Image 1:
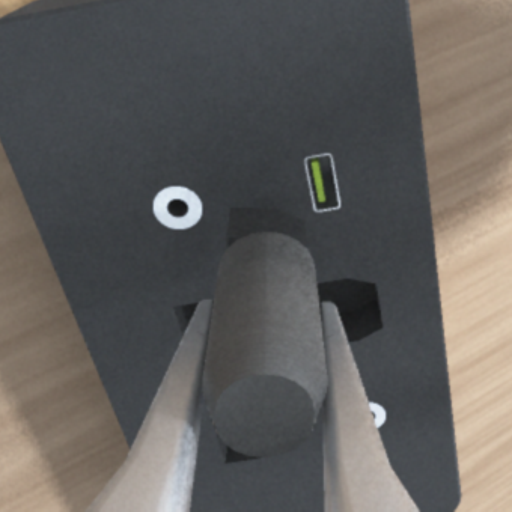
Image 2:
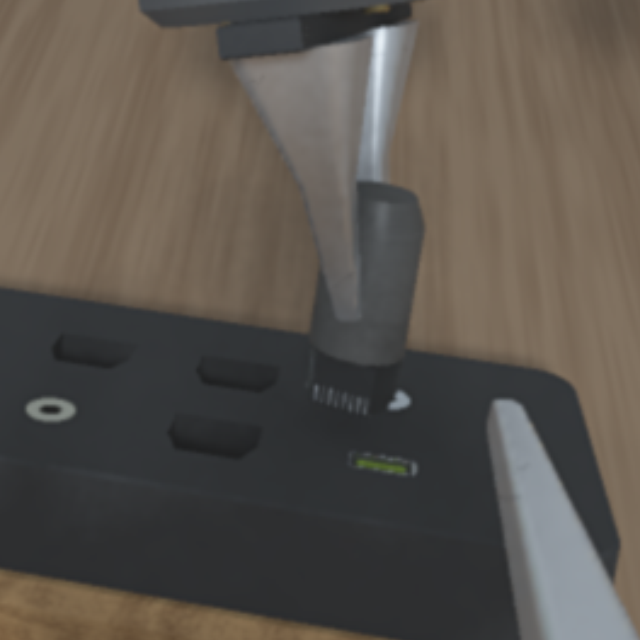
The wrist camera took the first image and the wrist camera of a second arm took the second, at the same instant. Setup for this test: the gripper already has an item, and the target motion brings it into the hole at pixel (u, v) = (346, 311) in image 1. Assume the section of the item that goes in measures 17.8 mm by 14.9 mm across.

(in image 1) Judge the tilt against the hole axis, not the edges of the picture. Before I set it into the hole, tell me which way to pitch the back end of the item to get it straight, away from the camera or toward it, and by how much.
Away from the camera by 2°
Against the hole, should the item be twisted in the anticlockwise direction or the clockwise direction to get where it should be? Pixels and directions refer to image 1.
anticlockwise
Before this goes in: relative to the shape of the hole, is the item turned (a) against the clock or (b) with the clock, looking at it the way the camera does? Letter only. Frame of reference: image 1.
b
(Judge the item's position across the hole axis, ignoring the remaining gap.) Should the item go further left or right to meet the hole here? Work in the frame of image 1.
right
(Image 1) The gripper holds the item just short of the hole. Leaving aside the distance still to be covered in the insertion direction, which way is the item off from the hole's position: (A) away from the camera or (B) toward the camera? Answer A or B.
B
